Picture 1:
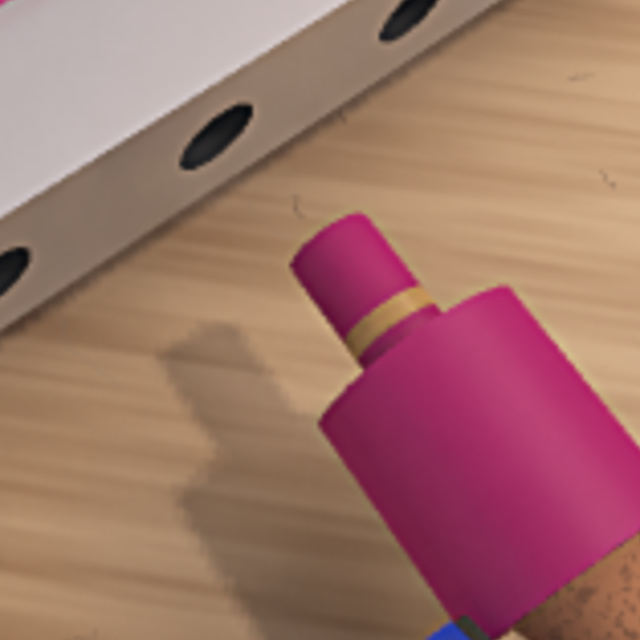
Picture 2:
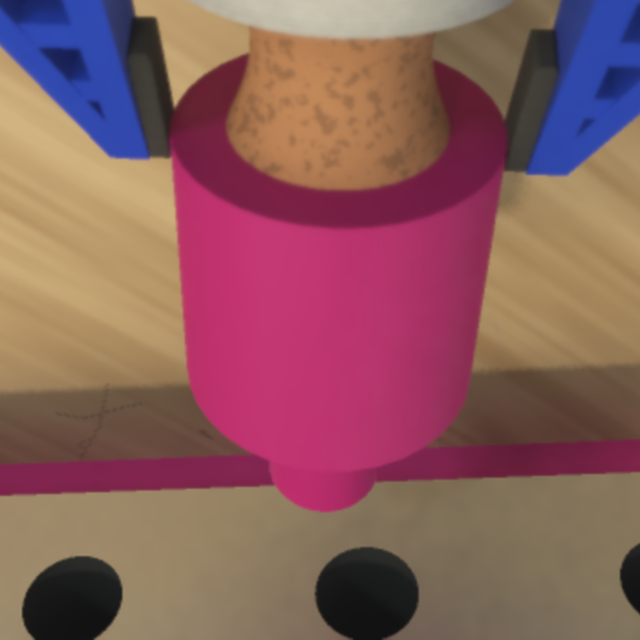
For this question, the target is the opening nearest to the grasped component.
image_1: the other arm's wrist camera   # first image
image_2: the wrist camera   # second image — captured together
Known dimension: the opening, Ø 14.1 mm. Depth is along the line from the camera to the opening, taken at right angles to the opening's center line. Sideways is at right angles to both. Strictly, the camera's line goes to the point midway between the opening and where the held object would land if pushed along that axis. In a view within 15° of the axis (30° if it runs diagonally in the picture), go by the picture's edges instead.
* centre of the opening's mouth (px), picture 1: [216, 136]
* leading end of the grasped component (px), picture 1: [327, 241]
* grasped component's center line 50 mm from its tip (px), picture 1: [563, 556]
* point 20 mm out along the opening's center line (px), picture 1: [307, 237]
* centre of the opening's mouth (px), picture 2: [366, 592]
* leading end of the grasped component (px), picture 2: [323, 469]
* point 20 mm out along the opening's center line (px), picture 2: [359, 504]
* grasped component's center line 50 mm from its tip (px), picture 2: [336, 148]
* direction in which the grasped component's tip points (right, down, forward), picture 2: [0.00, 0.79, 0.61]
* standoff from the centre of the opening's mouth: 20.7 mm
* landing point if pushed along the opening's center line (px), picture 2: [333, 560]
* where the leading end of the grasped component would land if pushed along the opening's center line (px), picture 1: [234, 139]

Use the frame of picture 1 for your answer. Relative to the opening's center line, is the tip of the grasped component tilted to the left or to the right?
right

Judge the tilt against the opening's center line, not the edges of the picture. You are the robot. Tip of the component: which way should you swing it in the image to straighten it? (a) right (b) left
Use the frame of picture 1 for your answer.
b

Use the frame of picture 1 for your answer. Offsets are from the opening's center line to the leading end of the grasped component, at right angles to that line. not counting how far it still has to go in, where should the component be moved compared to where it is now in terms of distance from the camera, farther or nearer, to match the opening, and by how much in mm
nearer, 6.5 mm

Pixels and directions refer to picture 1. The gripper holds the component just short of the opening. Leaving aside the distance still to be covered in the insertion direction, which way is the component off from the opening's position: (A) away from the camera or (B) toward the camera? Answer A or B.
A

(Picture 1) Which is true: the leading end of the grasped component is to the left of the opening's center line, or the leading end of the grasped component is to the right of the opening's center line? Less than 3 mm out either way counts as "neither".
neither

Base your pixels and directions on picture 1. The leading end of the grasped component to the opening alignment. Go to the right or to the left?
left
